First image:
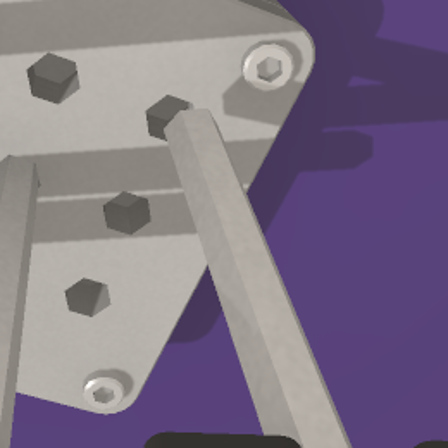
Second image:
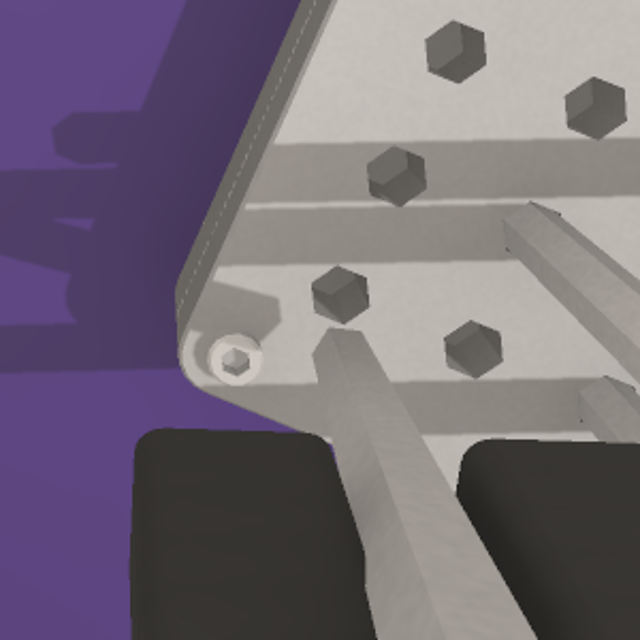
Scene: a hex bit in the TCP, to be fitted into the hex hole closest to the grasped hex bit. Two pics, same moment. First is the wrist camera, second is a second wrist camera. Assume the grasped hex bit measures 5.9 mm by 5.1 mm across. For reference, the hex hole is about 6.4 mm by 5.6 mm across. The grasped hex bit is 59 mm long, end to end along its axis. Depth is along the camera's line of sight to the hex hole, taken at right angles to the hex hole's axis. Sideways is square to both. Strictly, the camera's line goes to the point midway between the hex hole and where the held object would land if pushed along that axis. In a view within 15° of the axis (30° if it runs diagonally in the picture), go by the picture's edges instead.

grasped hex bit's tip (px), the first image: (189, 124)
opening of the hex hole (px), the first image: (170, 119)
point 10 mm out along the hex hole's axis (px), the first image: (182, 161)
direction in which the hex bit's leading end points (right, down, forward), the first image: [-0.17, -0.65, 0.74]
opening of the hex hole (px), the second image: (340, 295)
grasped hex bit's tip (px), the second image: (344, 357)
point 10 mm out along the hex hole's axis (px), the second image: (364, 348)
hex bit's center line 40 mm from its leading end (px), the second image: (413, 530)
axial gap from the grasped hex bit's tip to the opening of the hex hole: 7 mm
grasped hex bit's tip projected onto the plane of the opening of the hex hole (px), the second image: (328, 319)
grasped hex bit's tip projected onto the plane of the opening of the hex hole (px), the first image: (180, 98)
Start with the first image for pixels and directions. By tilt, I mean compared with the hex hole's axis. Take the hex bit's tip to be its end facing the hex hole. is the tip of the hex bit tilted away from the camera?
no
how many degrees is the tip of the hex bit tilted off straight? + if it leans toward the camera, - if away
+20°
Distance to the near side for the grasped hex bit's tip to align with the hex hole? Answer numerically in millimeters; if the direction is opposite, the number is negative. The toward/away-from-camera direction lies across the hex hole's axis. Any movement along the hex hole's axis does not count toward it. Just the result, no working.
-2
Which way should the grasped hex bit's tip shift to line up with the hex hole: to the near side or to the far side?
far side
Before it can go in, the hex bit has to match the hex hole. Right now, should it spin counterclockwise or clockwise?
clockwise
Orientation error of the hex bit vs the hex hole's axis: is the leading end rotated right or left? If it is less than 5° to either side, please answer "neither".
neither
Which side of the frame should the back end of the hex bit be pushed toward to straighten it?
Left
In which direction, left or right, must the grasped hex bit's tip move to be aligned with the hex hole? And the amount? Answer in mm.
left, 2 mm
